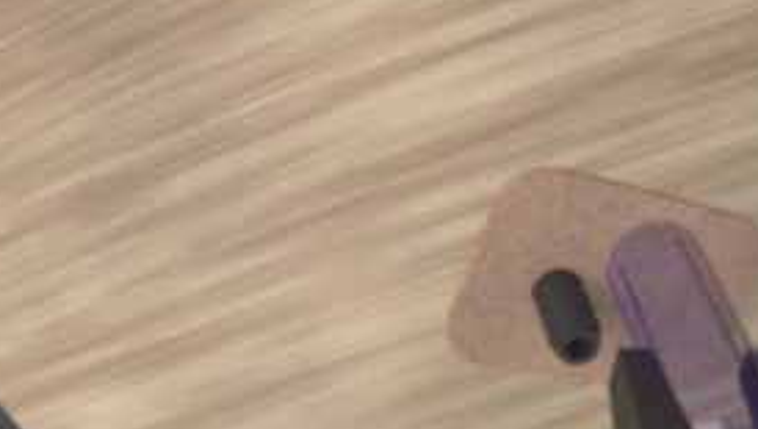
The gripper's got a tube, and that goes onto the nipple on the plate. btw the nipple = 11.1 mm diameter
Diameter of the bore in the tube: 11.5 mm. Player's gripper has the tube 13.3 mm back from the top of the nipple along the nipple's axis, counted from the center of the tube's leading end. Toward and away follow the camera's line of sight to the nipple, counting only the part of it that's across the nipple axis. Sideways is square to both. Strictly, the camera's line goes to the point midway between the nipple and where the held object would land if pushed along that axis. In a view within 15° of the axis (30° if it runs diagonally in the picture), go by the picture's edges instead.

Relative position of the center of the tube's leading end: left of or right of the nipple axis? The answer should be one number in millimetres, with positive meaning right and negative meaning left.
18.4

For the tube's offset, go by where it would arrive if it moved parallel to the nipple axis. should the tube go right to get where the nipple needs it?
no

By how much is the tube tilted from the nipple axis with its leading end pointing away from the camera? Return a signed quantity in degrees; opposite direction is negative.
0

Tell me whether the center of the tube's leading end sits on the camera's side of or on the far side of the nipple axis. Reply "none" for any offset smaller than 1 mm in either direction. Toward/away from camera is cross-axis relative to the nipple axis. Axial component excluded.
Camera's side

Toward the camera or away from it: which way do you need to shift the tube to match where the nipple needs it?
Away
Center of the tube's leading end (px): (652, 261)
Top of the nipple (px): (579, 348)
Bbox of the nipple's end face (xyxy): [557, 330, 600, 365]
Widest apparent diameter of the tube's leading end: 98 px
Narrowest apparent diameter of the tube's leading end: 76 px
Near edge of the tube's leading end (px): (638, 224)
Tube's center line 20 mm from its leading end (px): (689, 340)
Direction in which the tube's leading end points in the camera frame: [0.00, -0.69, 0.72]
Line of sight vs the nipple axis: 43°
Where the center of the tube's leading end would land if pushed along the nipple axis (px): (630, 218)
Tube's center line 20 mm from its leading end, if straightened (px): (691, 338)
